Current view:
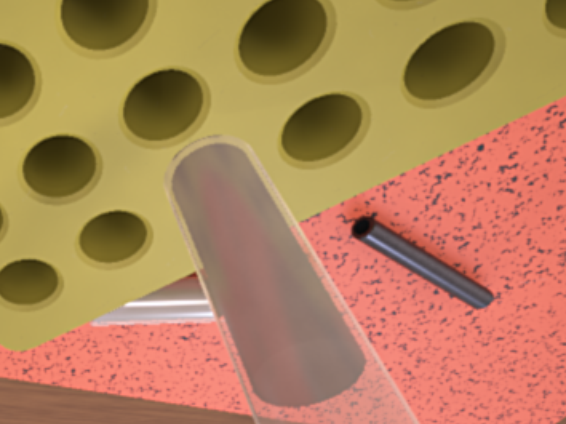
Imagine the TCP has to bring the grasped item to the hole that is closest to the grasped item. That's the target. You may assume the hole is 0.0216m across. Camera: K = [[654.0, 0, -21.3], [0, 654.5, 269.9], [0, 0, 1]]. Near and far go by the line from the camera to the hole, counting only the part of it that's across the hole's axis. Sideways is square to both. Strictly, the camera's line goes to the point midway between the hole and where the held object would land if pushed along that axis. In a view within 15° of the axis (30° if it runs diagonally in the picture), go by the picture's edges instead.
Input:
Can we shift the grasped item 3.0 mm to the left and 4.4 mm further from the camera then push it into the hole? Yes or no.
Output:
Yes. It's already straight, so go ahead.
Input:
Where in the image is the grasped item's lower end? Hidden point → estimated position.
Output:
(208, 172)
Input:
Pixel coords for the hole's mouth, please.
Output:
(164, 109)
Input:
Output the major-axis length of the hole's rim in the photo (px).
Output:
84 px
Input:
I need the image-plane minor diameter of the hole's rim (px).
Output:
67 px
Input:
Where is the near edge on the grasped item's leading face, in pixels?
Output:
(194, 142)
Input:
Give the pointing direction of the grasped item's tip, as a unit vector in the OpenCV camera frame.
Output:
[-0.02, -0.67, 0.74]
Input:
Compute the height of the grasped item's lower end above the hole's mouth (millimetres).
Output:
38.4 mm
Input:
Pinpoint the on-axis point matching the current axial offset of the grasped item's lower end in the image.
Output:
(202, 191)
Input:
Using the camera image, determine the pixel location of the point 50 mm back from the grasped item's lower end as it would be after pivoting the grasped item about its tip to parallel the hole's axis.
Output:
(291, 341)
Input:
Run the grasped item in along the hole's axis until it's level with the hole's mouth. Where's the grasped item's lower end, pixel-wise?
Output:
(168, 91)
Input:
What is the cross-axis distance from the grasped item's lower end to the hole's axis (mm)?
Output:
5.3 mm
